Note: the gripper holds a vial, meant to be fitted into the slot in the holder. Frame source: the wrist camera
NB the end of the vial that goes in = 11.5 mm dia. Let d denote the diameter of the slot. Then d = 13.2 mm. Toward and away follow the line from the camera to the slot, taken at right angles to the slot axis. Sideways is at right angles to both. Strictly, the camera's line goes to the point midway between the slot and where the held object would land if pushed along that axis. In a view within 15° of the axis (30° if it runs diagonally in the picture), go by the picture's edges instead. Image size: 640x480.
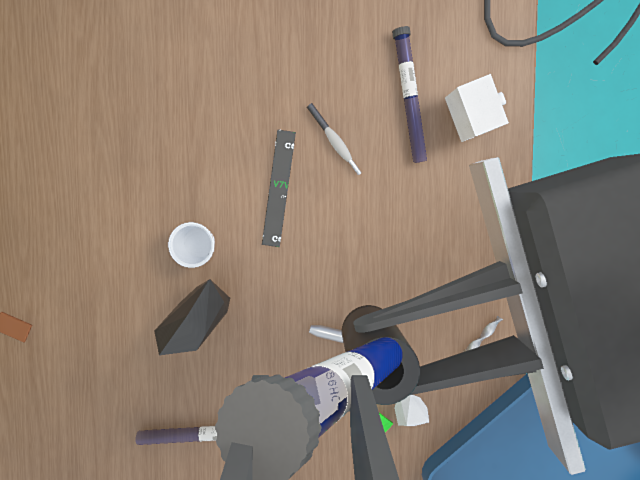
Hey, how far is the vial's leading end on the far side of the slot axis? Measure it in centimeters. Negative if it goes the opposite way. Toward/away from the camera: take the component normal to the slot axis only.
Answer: -0.66
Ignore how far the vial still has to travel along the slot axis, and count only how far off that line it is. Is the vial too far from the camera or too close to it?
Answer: Too close to the camera, by 6.6 mm.
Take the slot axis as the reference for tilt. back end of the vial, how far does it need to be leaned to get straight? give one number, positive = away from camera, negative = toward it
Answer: +19°
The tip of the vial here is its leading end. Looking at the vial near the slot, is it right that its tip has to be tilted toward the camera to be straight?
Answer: Yes
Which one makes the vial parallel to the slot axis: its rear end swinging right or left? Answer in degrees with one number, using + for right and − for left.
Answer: +12
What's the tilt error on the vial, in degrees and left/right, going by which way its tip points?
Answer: 12° right
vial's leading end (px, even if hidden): [386, 353]
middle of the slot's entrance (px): [385, 371]
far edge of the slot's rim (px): [393, 387]
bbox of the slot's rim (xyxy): [367, 353, 403, 389]
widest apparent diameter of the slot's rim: 37 px
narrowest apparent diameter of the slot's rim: 35 px
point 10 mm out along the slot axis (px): [390, 382]
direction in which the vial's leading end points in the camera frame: [0.29, 0.12, 0.95]
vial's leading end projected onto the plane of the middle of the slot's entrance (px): [385, 352]
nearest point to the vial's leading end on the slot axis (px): [386, 373]
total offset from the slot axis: 0.72 cm
